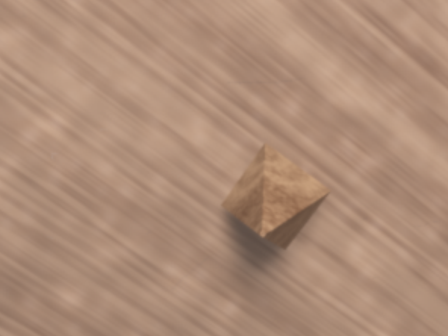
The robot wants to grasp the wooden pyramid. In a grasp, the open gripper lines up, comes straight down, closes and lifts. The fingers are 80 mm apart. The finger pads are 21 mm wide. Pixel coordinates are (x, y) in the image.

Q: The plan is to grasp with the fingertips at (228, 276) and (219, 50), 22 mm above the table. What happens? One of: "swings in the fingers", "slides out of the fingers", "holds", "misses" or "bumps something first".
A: slides out of the fingers
